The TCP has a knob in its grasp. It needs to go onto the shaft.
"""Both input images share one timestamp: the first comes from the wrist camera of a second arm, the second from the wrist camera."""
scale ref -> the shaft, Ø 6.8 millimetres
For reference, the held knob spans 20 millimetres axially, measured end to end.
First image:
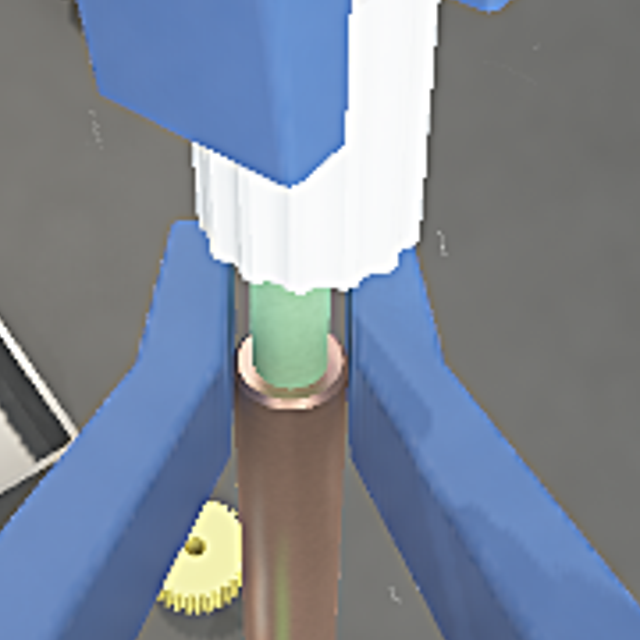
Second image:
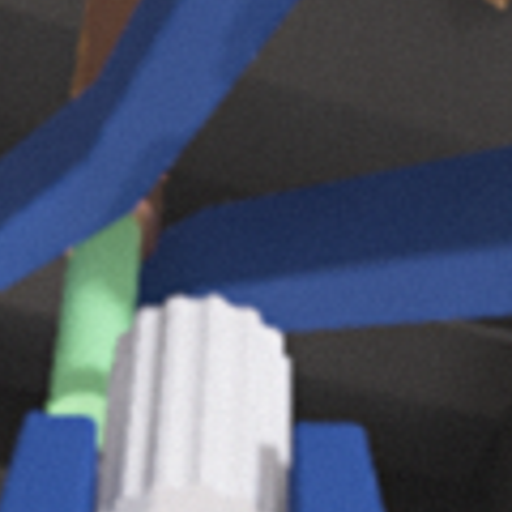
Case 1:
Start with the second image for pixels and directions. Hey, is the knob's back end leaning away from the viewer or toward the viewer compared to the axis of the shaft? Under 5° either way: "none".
none
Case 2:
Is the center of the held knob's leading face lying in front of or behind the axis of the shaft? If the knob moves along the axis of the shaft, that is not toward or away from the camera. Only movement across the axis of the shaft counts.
in front
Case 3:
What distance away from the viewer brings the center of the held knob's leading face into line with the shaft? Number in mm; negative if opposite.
9.5
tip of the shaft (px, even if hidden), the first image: (290, 114)
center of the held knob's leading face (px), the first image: (310, 215)
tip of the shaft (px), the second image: (86, 422)
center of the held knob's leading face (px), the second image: (199, 364)
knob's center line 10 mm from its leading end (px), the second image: (194, 450)
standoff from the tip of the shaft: 2.0 mm
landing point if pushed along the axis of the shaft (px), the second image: (200, 348)
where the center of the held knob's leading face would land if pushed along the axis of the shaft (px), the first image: (309, 237)
